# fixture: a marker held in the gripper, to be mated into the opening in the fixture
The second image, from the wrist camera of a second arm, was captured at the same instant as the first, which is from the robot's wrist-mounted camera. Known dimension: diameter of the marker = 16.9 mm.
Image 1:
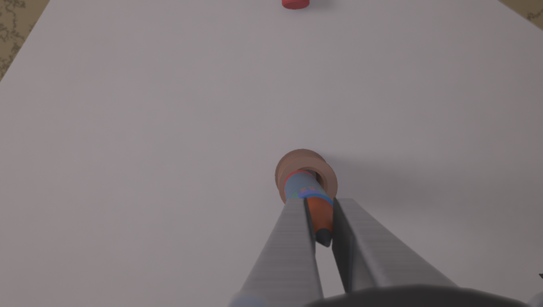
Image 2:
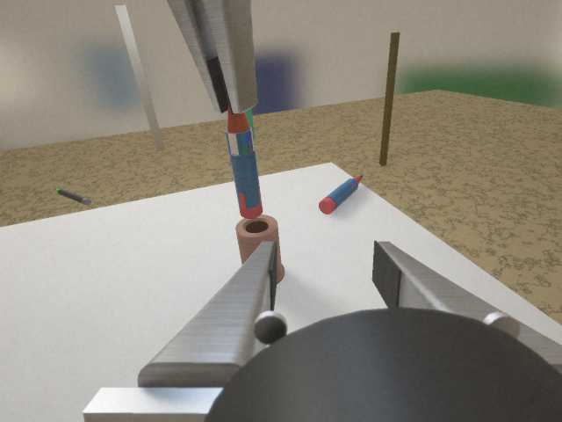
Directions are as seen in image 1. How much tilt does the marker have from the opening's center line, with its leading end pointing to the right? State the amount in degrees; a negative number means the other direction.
-1.2

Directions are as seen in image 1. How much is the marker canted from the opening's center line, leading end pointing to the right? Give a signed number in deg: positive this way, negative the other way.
-1.2

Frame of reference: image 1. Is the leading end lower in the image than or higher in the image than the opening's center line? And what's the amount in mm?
Higher, 1 mm

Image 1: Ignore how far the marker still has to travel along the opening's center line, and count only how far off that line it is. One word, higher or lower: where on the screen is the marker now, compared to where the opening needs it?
higher

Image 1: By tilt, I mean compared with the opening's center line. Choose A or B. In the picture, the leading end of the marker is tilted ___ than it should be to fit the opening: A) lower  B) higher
B

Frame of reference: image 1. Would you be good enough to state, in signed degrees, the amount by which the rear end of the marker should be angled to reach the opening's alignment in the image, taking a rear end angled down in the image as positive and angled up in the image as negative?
-1.9°
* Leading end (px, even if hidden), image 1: x=300, y=186
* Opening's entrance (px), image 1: x=308, y=186
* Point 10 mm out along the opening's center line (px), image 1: x=309, y=188
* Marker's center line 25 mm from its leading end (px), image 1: x=304, y=195
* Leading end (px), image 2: x=251, y=213
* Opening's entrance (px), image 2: x=256, y=225
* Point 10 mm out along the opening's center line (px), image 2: x=255, y=213
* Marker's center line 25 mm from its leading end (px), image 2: x=247, y=183
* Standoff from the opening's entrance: 8 mm
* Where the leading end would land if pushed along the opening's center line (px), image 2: x=253, y=222
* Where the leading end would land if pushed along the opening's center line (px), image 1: x=299, y=184
